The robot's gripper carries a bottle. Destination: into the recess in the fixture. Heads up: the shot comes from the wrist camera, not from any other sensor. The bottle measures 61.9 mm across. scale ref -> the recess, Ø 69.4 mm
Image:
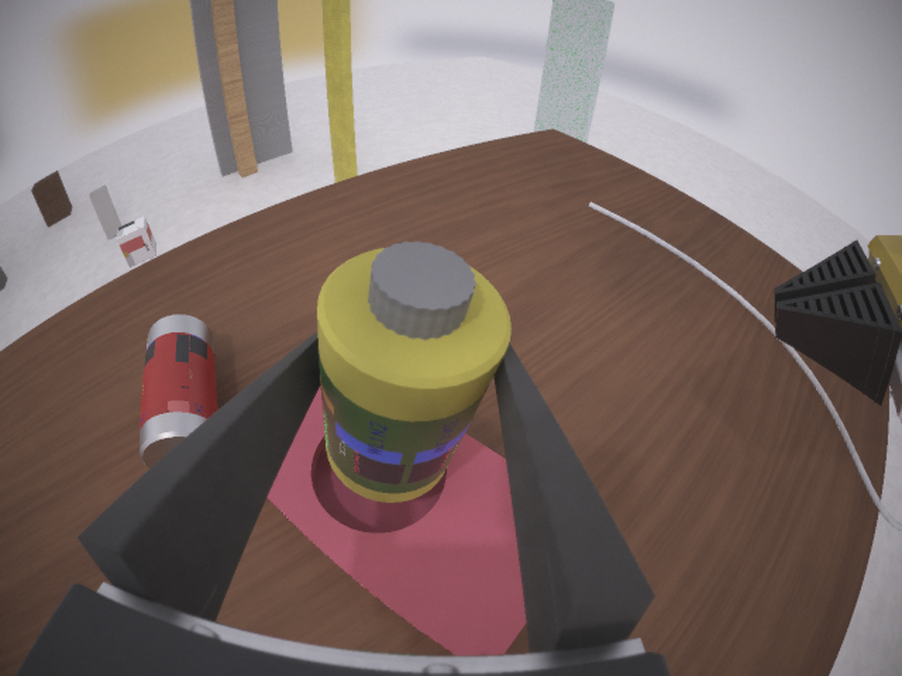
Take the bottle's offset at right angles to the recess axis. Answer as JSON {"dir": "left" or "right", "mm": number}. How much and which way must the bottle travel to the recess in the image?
{"dir": "left", "mm": 7.3}
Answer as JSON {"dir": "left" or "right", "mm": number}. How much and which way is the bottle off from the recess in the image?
{"dir": "right", "mm": 7.3}
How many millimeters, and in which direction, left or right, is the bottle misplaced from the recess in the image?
7.3 mm, right
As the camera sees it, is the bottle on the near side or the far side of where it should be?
the far side
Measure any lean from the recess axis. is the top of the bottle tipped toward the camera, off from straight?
yes
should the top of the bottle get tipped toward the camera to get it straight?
no
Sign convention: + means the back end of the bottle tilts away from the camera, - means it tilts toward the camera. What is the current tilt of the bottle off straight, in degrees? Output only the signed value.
-2
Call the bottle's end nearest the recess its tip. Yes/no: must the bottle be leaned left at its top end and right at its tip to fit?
yes
